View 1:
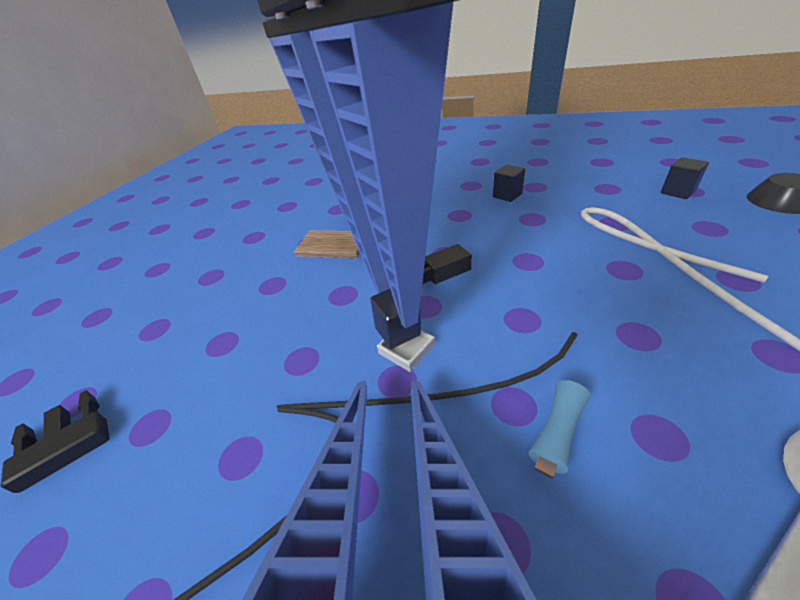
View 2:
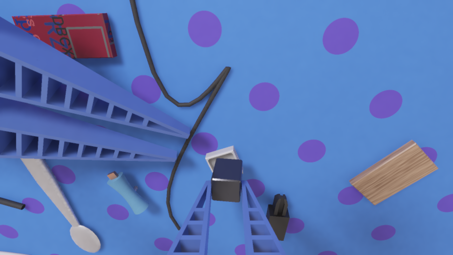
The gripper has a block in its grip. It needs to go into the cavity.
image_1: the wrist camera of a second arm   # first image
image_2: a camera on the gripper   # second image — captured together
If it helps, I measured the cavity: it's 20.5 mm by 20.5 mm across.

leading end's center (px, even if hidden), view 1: x=397, y=331
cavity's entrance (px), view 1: x=405, y=340
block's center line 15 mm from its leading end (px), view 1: x=395, y=312
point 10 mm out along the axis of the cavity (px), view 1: x=403, y=328
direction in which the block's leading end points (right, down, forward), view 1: [0.08, 0.72, 0.69]
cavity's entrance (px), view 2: x=224, y=166
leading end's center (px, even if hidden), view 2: x=229, y=168
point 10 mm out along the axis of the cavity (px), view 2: x=223, y=174
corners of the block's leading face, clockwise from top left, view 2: x=217, y=158, x=241, y=159, x=240, y=179, x=217, y=177
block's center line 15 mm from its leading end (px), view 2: x=227, y=182
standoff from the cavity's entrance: 6 mm
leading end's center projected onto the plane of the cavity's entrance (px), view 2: x=229, y=164
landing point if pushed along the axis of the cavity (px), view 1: x=398, y=338
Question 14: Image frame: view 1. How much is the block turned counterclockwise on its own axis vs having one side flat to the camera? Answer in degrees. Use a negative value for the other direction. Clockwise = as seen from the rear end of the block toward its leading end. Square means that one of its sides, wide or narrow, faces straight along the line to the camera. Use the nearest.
26
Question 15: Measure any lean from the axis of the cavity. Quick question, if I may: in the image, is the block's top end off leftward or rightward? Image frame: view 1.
It is off 2° rightward.
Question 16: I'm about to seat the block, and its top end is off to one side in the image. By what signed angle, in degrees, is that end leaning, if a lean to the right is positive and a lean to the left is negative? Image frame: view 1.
2°
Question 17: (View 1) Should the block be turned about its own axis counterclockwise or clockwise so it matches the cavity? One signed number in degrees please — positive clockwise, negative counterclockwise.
-21
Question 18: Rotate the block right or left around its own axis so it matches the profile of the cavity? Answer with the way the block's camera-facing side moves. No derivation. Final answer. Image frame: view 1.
right
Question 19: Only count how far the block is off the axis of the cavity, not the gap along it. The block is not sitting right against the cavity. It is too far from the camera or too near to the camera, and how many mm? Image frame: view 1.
Too far from the camera, by 3 mm.
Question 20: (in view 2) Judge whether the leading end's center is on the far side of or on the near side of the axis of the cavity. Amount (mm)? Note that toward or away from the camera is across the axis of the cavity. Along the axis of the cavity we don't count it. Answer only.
2 mm to the near side
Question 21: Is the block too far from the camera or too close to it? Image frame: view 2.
Too close to the camera, by 2 mm.
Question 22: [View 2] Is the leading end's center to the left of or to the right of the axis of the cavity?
right
